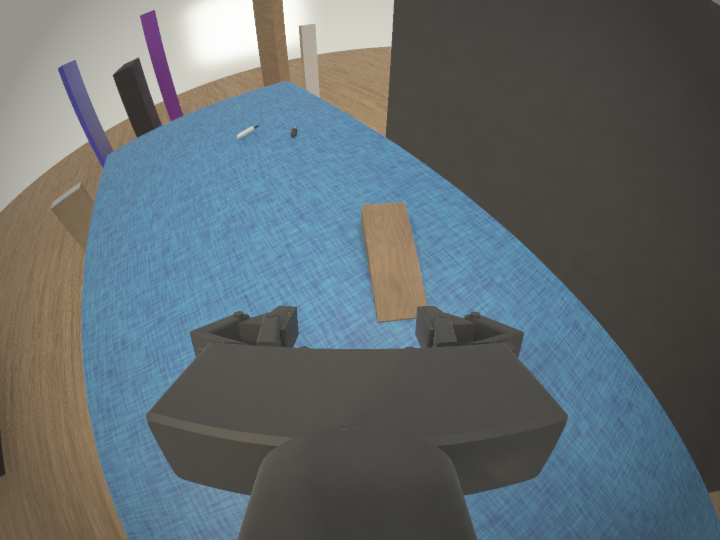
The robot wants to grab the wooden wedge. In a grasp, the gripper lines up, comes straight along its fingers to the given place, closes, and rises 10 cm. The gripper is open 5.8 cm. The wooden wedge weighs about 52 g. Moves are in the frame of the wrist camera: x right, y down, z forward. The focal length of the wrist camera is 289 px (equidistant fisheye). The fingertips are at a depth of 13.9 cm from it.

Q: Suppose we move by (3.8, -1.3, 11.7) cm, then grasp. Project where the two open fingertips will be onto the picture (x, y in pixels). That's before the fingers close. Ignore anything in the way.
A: (367, 283) and (431, 283)

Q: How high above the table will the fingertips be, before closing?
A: 1.1 cm

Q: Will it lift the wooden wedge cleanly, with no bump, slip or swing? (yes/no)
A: yes
